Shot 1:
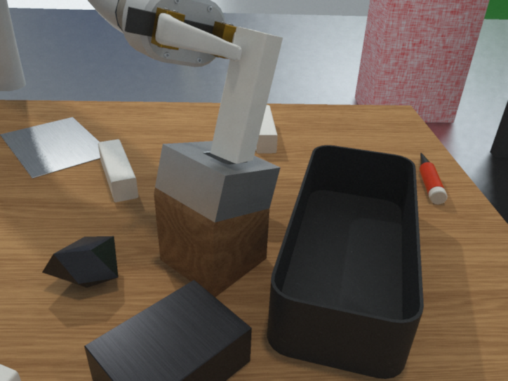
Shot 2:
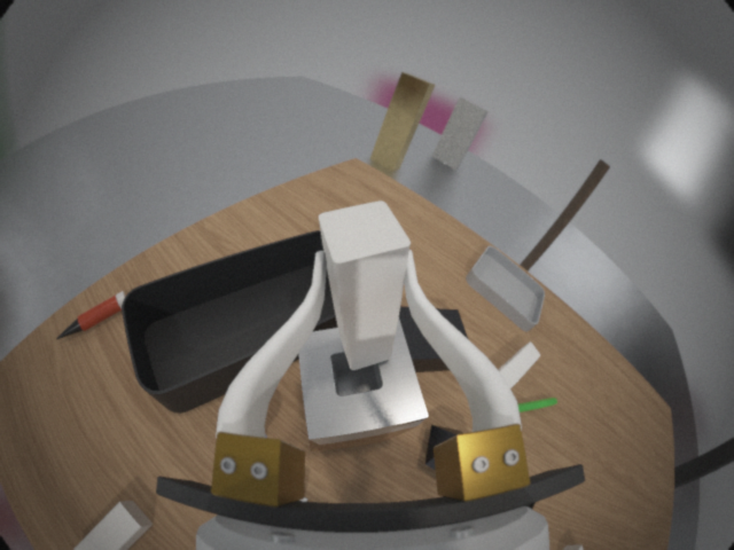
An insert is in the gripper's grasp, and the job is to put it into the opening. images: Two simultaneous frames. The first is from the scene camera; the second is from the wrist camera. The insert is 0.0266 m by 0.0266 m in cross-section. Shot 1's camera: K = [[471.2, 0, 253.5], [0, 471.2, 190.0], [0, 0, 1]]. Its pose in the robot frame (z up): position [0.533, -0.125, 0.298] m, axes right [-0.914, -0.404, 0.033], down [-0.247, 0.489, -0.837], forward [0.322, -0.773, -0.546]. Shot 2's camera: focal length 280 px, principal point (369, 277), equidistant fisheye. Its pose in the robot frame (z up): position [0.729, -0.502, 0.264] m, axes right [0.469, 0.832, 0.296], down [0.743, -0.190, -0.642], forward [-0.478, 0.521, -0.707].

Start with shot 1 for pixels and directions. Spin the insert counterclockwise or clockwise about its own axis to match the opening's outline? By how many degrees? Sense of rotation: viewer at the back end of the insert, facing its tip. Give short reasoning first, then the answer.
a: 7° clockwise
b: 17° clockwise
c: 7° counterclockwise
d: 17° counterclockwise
Across its tip, its midline runs from (218, 150) to (245, 161)
Matched to the opening, that would run from (220, 150) to (244, 162)
So it's rolled about 7° counterclockwise
=> a
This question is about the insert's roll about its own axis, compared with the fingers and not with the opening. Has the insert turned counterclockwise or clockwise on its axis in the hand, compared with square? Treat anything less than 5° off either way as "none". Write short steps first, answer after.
Across its tip, its midline runs from (218, 150) to (245, 161)
Square in the fingers, that would run from (222, 150) to (242, 162)
So it's rolled about 17° counterclockwise
=> counterclockwise
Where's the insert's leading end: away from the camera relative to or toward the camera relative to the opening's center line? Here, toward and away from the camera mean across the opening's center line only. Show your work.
Shot 1: tip at (231, 156), opening at (225, 157)
Shot 2: tip at (365, 346), opening at (355, 370)
Let g be the gap along the axis, d the offset away from shot 1's camera, and s the offset to the right in shot 1
s ≈ 4.9 mm
In shot 1 it looks 1.8 mm out along the axis: 0.96 g + 0.28 d = 1.8
In shot 2 it looks 7.7 mm across the axis (right is positive): -0.74 d - 0.67 s = 7.7
Solving: g = 6.2 mm, d = -14.8 mm
=> toward
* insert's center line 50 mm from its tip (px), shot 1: (245, 94)
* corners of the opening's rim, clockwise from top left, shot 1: (201, 152), (224, 150), (249, 161), (226, 164)
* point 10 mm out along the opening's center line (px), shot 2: (355, 365)
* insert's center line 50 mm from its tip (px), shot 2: (363, 302)
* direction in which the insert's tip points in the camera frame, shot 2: [0.00, 0.62, 0.78]
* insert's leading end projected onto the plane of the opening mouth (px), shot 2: (365, 350)
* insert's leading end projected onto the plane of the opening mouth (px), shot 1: (230, 163)
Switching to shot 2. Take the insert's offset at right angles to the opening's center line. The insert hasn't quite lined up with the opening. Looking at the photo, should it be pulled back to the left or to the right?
It should be pulled back to the left.
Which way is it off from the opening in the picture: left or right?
Right
